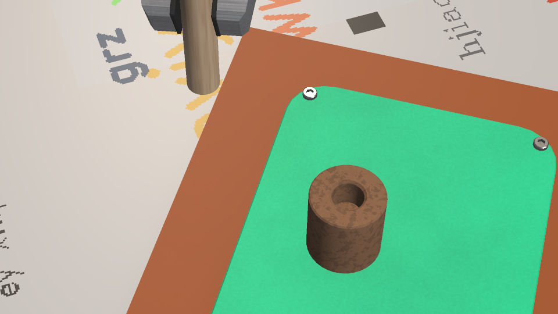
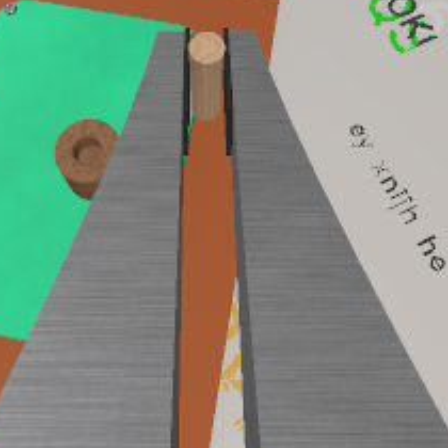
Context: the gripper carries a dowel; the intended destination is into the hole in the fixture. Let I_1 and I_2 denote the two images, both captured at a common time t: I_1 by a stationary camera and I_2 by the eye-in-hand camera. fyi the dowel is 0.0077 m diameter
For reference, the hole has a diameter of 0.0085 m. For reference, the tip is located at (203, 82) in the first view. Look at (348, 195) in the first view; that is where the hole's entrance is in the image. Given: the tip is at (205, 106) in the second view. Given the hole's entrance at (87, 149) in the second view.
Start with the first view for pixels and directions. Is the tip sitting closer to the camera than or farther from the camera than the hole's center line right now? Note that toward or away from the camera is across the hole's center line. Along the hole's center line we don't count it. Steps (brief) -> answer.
The first view: tip at (203, 82), hole at (348, 195)
The second view: tip at (205, 106), hole at (87, 149)
Let g be the gap along the axis, d the offset away from the first view's camera, and s the offset to the right in the first view
s ≈ -35.6 mm
In the first view it looks 22.7 mm out along the axis: 0.59 g + 0.8 d + 0.08 s = 22.7
In the second view it looks -3.0 mm out along the axis: 0.34 g - 0.87 d + 0.36 s = -3.0
Solving: g = 38.3 mm, d = 3.7 mm
=> farther
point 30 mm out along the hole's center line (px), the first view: (355, 120)
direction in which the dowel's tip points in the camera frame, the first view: [-0.01, 0.61, 0.79]
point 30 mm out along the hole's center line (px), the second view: (71, 114)
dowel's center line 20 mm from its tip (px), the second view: (206, 74)
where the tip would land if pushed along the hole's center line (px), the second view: (205, 153)
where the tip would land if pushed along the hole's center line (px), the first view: (210, 181)
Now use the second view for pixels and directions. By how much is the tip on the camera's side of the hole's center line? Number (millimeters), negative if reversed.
9.7
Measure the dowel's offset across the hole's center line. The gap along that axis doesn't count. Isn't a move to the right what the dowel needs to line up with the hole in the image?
No
